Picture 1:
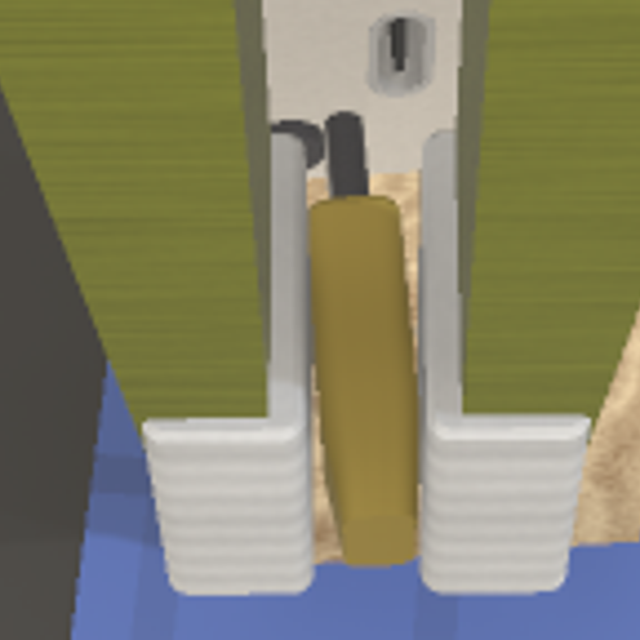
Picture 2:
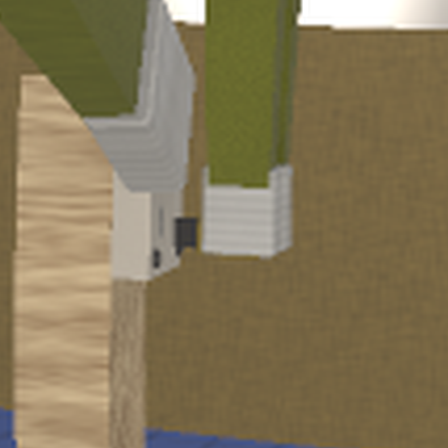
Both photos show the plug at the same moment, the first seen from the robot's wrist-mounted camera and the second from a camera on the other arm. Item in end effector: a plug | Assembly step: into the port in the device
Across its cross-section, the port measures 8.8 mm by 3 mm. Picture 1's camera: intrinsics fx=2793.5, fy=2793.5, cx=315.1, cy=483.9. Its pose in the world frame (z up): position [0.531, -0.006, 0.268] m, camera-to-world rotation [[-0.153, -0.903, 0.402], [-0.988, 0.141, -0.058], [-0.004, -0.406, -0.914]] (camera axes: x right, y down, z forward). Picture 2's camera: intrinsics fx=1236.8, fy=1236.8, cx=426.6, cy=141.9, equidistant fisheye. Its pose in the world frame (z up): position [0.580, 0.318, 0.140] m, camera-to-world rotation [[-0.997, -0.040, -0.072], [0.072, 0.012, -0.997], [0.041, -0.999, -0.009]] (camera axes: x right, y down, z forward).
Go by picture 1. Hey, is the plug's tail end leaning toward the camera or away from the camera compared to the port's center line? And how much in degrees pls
1° away
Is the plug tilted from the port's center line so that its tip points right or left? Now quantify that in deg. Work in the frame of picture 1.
0°
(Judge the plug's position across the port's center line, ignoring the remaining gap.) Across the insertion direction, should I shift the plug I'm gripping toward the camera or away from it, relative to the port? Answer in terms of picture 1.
I should shift it toward the camera.
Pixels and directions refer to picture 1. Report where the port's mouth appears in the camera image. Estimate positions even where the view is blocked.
(401, 55)
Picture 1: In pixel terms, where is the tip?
(343, 141)
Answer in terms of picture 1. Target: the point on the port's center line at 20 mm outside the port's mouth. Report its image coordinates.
(428, 327)
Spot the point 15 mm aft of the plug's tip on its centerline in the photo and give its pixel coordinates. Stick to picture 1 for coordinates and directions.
(362, 348)
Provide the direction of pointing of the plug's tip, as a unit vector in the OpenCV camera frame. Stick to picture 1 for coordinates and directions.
[-0.07, -0.92, 0.38]
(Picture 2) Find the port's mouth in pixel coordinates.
(161, 221)
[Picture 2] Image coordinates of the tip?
(174, 231)
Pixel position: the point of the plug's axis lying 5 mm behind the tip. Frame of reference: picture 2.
(192, 232)
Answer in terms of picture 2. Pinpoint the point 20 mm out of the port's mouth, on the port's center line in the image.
(231, 224)
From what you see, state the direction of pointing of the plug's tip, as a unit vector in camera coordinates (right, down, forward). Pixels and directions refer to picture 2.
[-1.00, -0.07, 0.01]
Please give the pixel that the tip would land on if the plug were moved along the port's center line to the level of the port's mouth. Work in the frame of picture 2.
(157, 230)
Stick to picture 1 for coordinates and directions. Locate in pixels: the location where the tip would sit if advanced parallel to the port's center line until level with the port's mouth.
(338, 78)
